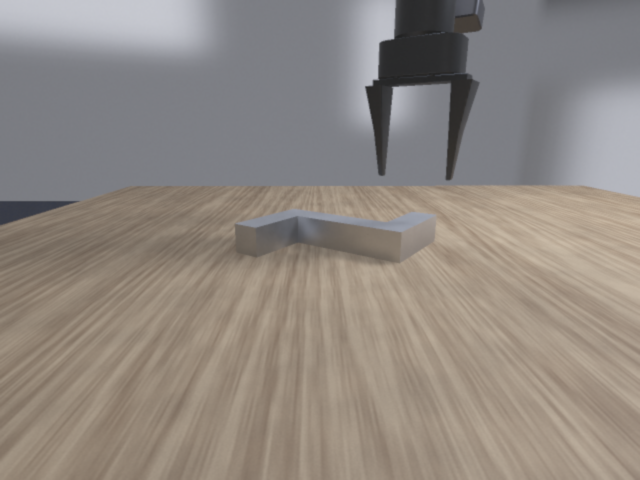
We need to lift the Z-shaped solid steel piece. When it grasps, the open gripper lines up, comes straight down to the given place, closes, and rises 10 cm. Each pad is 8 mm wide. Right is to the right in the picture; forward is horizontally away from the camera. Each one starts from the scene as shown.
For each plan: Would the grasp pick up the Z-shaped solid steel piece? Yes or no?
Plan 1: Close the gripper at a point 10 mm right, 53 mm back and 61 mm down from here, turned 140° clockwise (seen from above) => No
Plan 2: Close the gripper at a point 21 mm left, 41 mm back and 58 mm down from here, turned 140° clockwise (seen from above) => No
